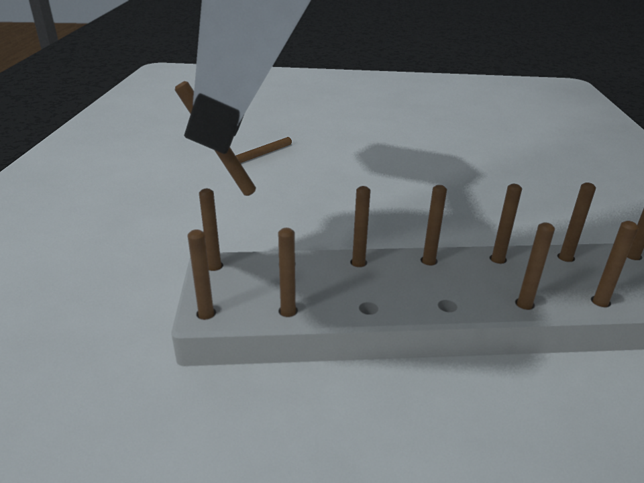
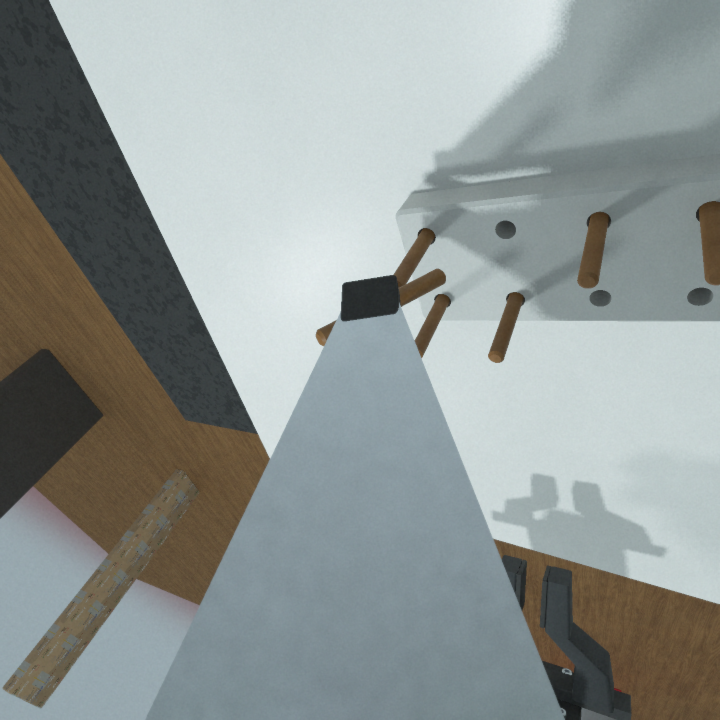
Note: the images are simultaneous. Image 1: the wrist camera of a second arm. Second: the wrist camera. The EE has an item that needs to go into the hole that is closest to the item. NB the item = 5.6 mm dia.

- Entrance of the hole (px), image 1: [287, 264]
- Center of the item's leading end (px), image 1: [251, 193]
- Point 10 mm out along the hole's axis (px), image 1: [286, 244]
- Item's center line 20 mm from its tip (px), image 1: [222, 149]
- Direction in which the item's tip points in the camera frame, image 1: [0.48, 0.78, 0.39]
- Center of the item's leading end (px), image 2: [441, 275]
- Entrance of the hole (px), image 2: [505, 230]
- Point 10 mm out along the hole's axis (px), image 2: [499, 244]
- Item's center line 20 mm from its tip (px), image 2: [393, 300]
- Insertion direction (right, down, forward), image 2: [0.39, -0.66, 0.65]
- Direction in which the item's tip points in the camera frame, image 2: [0.80, -0.45, 0.39]
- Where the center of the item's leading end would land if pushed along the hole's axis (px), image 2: [467, 226]
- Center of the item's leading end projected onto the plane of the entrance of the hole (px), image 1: [255, 261]
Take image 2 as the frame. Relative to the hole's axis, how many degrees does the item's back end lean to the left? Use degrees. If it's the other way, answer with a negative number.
+29
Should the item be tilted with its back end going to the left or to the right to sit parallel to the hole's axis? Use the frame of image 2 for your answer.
Right
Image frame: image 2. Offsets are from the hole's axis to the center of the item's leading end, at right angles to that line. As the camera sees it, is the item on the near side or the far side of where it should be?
the far side
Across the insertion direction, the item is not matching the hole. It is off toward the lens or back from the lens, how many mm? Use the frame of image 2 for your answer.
Back from the lens, 4.9 mm.
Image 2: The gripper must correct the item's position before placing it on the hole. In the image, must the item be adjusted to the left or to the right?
To the right
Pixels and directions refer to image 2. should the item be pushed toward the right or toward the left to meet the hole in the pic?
toward the right
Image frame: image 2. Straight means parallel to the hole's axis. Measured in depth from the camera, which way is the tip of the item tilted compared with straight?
Toward the camera
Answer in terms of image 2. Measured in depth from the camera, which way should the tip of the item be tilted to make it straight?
Away from the camera
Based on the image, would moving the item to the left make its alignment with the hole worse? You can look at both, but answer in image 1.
Yes
